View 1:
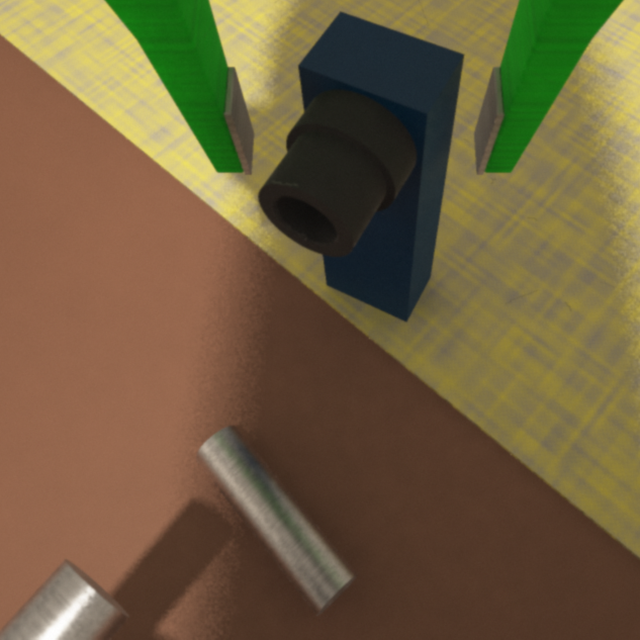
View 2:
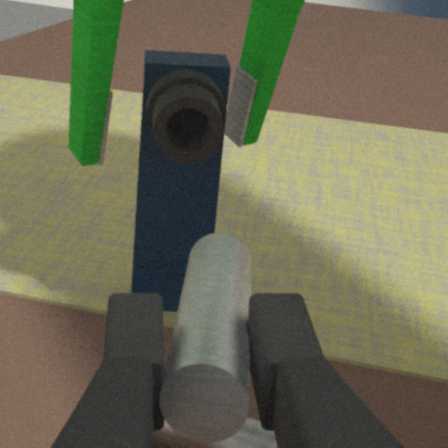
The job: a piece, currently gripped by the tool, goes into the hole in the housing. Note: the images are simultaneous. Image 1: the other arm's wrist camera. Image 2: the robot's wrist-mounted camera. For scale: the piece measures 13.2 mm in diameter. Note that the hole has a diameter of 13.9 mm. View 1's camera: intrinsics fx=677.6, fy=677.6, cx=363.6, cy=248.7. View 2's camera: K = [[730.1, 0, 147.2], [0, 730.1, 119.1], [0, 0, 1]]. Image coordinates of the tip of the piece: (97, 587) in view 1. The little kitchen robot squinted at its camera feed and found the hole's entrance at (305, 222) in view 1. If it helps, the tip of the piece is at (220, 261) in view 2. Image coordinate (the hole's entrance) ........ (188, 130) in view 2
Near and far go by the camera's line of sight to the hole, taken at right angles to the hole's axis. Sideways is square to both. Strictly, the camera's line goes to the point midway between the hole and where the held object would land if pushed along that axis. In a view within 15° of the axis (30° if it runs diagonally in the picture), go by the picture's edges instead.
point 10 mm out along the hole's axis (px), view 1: (278, 261)
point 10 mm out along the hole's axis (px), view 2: (190, 142)
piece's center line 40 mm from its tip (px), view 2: (208, 367)
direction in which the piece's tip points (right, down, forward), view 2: [0.14, -0.23, 0.96]
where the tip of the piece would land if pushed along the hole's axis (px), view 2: (198, 143)
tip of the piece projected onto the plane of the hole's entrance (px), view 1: (321, 239)
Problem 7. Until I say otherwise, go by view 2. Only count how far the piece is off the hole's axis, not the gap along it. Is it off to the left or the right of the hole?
right
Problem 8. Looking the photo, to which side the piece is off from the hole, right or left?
Right
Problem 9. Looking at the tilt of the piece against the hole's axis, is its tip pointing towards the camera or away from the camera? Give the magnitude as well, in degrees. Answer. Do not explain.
away, 7°
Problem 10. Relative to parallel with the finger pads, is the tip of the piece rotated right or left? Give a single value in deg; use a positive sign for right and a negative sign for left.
8
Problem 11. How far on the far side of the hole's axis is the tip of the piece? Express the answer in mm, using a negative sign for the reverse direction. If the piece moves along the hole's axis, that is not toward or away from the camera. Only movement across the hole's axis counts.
4.7
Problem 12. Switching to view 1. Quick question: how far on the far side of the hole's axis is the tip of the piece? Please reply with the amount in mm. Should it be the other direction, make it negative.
2.6
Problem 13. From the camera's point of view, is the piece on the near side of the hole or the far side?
The far side.
